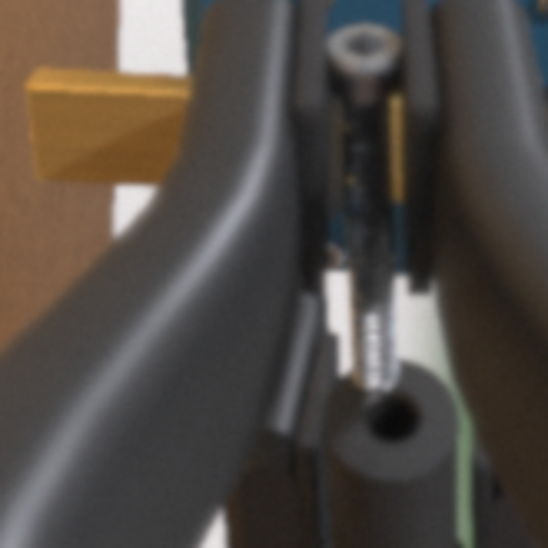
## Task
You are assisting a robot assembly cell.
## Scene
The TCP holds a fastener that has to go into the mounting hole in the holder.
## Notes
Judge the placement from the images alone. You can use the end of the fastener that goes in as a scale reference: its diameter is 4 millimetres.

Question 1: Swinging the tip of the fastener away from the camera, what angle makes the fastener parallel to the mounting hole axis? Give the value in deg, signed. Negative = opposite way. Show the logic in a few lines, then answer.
Tip at (374, 373)
30 mm back along its center line: (364, 67)
If it were straight, that would be at (365, 88)
The difference has a component of 22.9 px further from the camera
At about 8.62 px/mm, that's 22.9 / 8.62 = 2.7 mm
Its rear end leans asin(2.7 / 30) = 5° that way, so its tip points nearer to the camera
Final answer: 5

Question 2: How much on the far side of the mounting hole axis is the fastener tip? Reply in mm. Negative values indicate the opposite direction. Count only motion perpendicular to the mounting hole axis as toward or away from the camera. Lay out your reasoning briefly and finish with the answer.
Tip at (374, 373), mounting hole at (391, 415)
Gap along the axis ≈ 0.3 mm
Pushed straight in, it lands at (375, 376)
Its miss has a component of 39.4 px further from the camera
Scale that way ≈ 10.75 px/mm
Offset = 39.4 / 10.75 = 3.7 mm
Final answer: 3.7

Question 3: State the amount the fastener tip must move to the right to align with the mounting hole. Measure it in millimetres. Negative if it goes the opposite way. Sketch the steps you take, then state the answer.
Tip at (374, 373), mounting hole at (391, 415)
Gap along the axis ≈ 0.3 mm
Pushed straight in, it lands at (375, 376)
Its miss has a component of 14.9 px to the left
Scale that way ≈ 12.1 px/mm
Offset = 14.9 / 12.1 = 1.2 mm
Final answer: 1.2

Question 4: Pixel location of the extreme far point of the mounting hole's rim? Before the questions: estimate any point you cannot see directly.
(390, 392)

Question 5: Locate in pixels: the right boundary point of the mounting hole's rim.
(417, 415)

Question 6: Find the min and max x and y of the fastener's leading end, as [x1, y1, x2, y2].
[352, 355, 397, 392]
